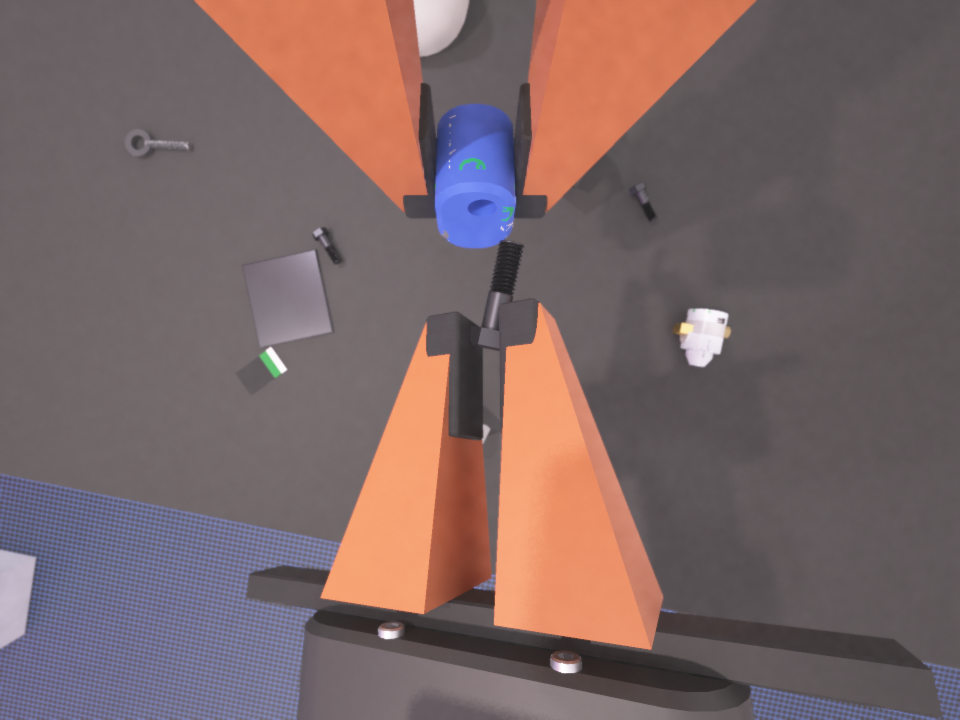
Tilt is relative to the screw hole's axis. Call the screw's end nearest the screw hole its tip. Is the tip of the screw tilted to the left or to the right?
The tip is tilted to the right.
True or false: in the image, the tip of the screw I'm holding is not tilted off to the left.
True
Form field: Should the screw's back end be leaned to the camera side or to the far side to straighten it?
The back end should be leaned 18° to the camera side.
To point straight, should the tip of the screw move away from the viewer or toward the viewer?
away
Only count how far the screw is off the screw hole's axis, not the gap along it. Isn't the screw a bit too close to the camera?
No
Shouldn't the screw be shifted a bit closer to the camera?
Yes
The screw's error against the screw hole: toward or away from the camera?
Away
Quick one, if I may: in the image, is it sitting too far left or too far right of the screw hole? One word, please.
right
